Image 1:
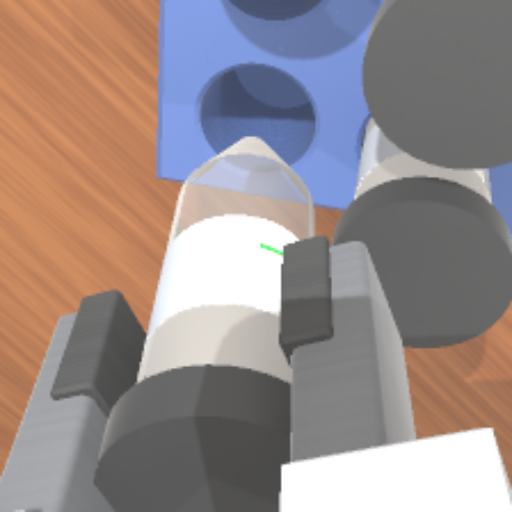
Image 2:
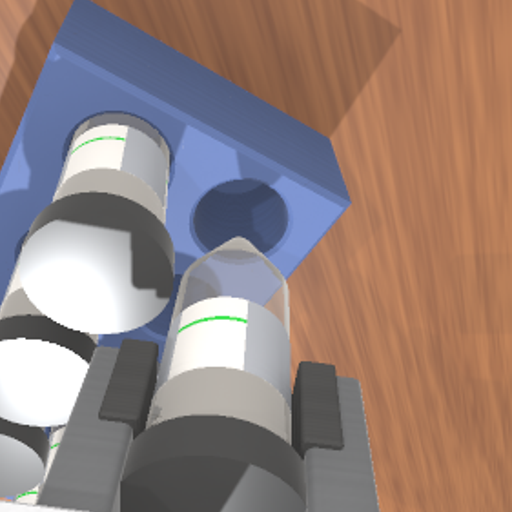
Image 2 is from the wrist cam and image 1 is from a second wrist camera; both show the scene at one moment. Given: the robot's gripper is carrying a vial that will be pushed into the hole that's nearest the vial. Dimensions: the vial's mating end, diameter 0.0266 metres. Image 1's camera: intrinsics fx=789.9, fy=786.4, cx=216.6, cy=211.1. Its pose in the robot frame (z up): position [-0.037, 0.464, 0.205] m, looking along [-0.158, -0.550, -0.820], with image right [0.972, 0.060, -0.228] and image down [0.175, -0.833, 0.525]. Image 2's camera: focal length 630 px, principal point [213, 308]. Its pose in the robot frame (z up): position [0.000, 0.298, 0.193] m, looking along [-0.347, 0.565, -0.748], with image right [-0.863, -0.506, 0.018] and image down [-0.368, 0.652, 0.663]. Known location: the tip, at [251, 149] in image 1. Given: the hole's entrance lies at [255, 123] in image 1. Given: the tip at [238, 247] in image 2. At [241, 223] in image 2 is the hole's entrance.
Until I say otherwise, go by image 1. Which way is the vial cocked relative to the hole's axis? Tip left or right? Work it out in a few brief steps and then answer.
Tip at [251, 149]
50 mm back along its center line: [236, 301]
If it were straight, that would be at [194, 286]
The difference has a component of 44.6 px right
At about 5.96 px/mm, that's 44.6 / 5.96 = 7.5 mm
Its back end leans asin(7.5 / 50) = 9° that way, so its tip points left
Final answer: Left
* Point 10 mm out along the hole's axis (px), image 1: [247, 143]
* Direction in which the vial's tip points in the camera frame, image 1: [0.09, -0.58, 0.81]
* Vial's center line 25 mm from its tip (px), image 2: [233, 299]
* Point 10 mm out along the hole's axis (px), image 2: [242, 243]
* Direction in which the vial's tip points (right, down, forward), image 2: [0.09, -0.58, 0.81]
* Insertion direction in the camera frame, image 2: [-0.02, -0.66, 0.75]
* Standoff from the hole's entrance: 12.7 mm
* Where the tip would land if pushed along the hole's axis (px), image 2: [236, 221]
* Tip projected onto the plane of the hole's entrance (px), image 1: [262, 124]
